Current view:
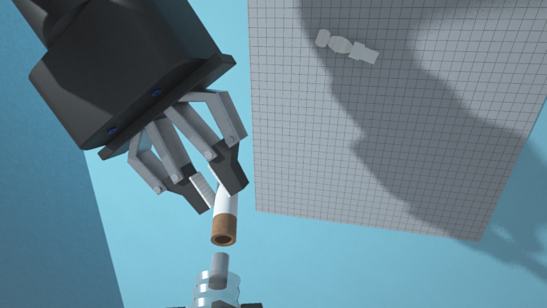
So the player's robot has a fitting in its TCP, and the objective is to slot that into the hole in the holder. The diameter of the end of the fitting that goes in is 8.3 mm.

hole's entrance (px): [223, 240]
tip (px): [220, 255]
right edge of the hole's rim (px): [231, 240]
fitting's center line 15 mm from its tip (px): [217, 288]
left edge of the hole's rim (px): [214, 240]
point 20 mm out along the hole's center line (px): [220, 279]
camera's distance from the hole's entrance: 15.5 cm
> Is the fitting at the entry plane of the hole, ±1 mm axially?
no
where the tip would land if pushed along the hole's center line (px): [222, 236]
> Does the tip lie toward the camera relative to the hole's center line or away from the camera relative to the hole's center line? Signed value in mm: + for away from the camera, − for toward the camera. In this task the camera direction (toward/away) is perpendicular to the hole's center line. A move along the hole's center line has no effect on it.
-3.6
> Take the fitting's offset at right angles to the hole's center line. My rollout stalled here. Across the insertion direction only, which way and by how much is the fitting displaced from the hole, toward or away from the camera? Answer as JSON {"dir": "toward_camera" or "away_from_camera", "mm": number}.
{"dir": "toward_camera", "mm": 3.6}
